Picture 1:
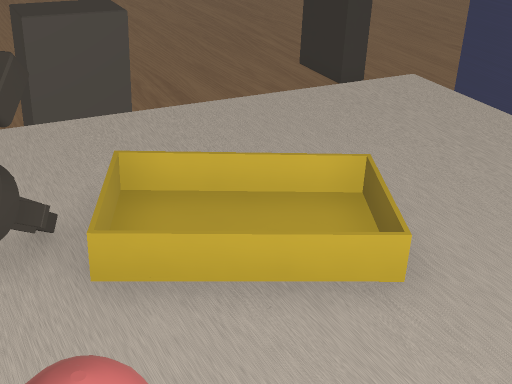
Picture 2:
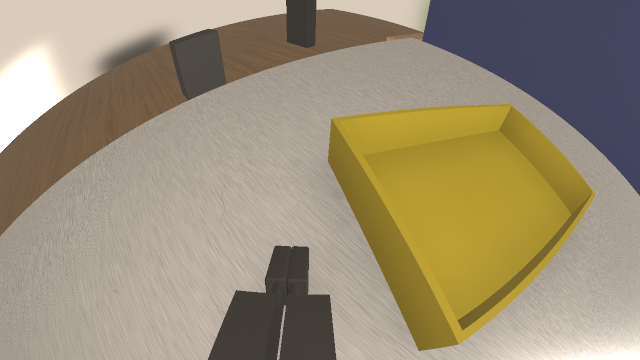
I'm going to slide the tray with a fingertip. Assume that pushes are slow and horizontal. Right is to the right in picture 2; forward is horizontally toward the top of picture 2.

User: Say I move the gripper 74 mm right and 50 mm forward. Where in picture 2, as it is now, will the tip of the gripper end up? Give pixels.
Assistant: [408, 187]

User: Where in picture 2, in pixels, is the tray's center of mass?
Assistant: [491, 186]

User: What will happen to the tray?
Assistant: It slides, and turns clockwise by about 5° (seen from above).

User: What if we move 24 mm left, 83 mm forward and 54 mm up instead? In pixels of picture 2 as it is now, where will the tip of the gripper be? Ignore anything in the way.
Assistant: [259, 82]
